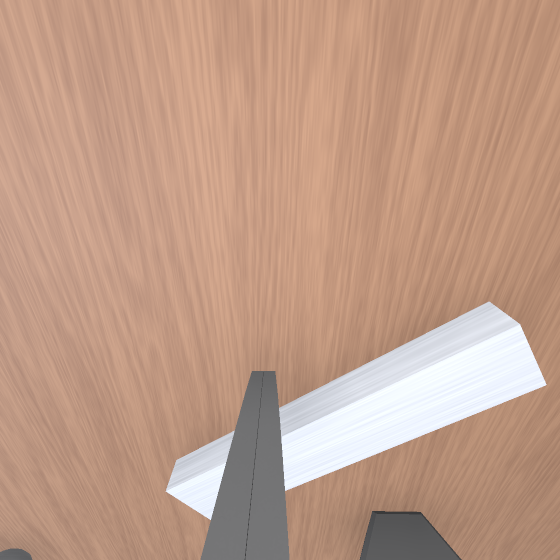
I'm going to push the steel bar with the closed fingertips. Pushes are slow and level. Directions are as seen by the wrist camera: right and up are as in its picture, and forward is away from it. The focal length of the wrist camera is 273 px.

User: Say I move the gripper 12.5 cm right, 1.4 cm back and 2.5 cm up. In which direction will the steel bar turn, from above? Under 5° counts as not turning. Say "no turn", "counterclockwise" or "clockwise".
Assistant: clockwise

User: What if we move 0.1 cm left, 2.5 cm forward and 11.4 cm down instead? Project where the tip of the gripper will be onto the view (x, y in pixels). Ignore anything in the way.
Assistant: (265, 553)

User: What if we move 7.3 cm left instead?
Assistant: (121, 380)
